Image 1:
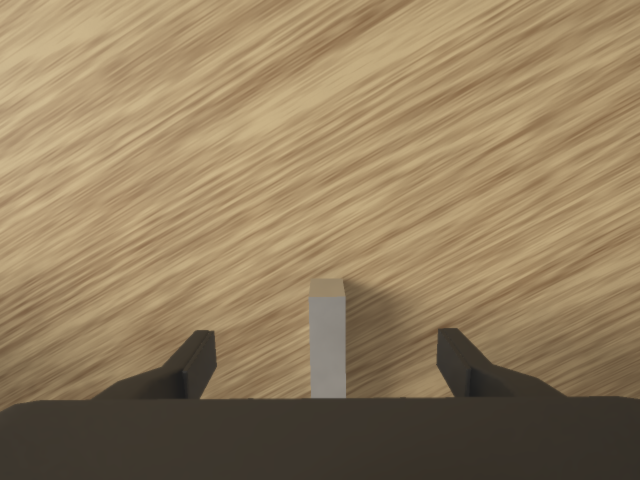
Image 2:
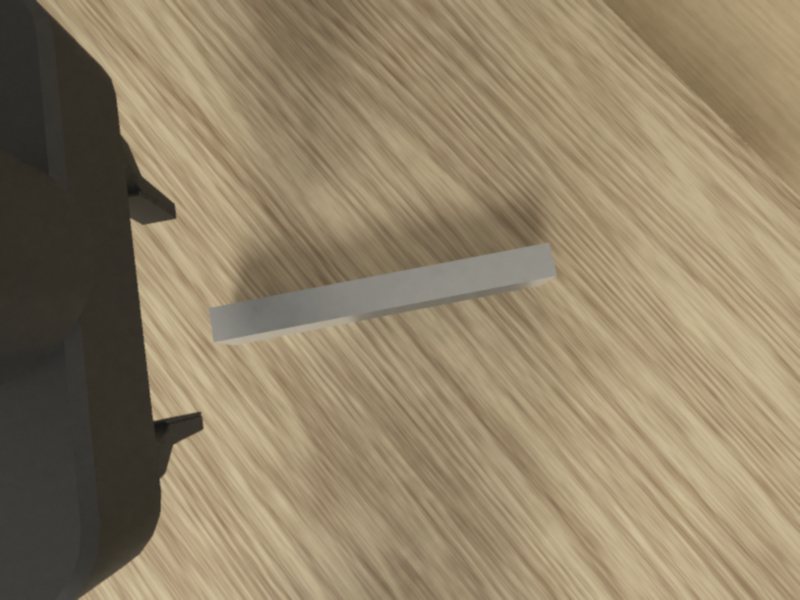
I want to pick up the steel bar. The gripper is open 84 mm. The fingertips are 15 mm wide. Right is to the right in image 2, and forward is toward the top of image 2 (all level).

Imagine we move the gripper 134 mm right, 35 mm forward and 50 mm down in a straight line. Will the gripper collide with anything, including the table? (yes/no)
no
